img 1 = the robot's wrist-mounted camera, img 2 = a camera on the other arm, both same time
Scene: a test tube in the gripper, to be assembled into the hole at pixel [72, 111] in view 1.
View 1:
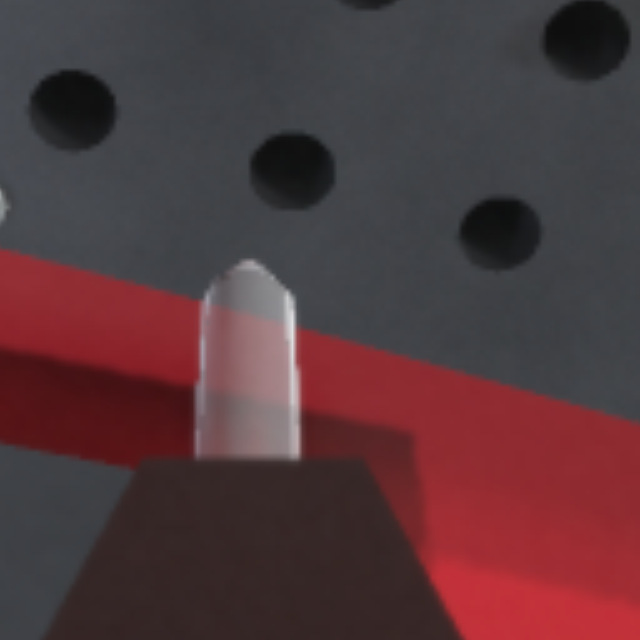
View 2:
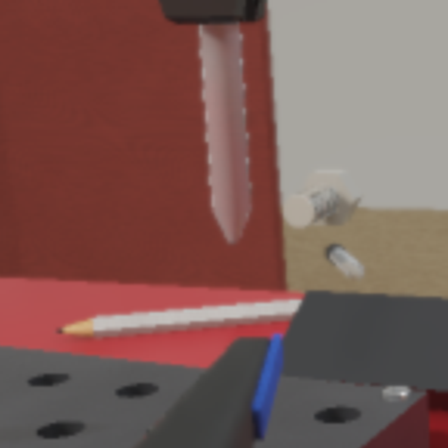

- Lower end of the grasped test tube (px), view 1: (248, 269)
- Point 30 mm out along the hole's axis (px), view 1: (44, 226)
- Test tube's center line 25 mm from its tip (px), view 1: (247, 422)
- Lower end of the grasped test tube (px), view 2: (234, 241)
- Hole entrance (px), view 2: (338, 414)
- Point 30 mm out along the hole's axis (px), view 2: (330, 284)
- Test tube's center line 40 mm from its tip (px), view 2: (221, 49)
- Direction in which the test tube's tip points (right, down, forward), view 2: [0.02, 0.96, 0.27]
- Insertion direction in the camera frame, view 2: [0.03, 0.96, 0.28]
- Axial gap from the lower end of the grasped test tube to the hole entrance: 40 mm
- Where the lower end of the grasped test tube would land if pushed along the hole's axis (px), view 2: (248, 415)
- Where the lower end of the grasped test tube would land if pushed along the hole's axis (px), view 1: (245, 107)

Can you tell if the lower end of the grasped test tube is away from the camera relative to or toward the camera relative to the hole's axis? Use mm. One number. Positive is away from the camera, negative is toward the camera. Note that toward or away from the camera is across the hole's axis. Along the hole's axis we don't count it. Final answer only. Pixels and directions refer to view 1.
-3

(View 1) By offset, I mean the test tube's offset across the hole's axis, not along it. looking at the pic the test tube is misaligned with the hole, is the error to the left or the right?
to the right

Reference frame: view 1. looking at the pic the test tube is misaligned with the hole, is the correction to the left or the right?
to the left

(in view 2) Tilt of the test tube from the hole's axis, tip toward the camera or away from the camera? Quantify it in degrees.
Toward, 1 degree
